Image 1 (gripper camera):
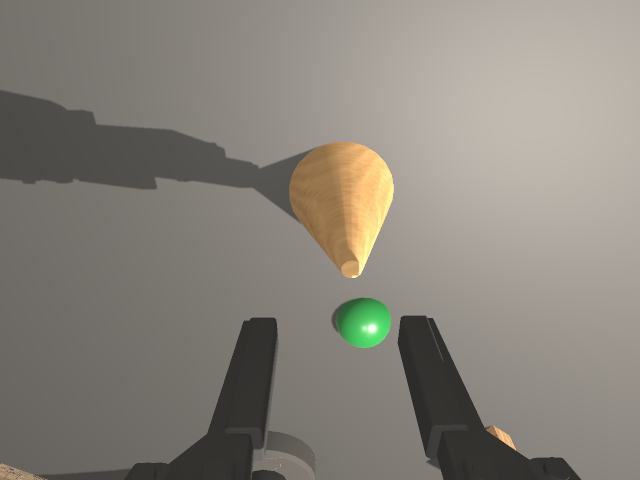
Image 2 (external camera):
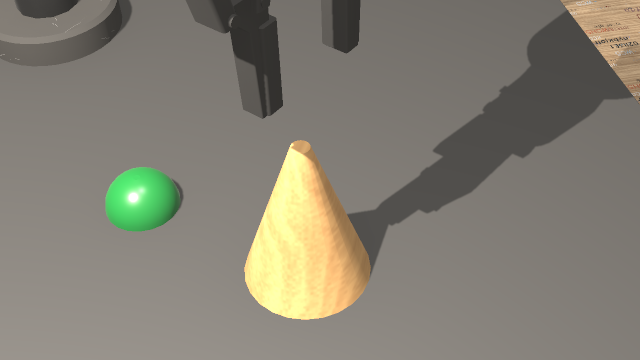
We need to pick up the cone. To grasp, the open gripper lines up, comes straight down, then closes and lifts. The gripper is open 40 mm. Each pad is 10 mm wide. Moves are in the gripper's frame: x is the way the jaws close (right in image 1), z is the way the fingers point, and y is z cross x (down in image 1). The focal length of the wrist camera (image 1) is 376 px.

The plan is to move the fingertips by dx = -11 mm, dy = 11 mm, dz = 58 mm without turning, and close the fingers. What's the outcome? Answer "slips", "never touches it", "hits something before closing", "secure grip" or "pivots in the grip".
hits something before closing

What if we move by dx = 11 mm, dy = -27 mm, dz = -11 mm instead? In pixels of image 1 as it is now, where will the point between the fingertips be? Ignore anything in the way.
(380, 283)

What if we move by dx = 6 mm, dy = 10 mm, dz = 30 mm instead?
(350, 297)

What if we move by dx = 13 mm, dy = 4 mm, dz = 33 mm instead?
(365, 280)

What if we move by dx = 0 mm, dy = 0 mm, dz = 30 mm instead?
(334, 277)

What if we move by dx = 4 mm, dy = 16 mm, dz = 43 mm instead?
(342, 289)

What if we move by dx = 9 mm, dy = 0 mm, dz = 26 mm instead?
(358, 283)

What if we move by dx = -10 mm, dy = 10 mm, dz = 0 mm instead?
(309, 353)

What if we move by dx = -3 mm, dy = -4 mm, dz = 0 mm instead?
(329, 321)
